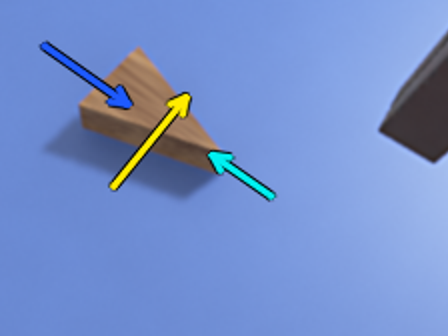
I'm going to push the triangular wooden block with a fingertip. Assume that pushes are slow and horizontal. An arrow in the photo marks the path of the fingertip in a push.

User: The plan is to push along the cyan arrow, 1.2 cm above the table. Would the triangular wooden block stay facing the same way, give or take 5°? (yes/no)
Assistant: yes
